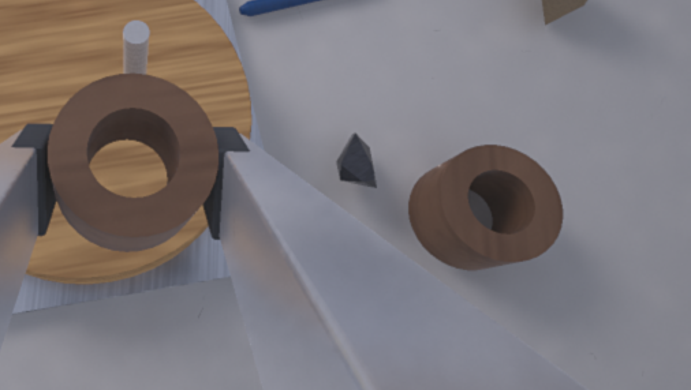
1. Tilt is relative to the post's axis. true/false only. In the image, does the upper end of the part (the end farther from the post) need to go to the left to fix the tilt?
true
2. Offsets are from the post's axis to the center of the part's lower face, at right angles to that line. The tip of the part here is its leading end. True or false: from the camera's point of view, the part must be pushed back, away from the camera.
True
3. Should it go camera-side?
No.
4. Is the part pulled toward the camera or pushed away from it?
pulled
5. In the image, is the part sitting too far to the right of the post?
No
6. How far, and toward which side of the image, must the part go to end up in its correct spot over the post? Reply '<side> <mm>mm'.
right 1.5mm
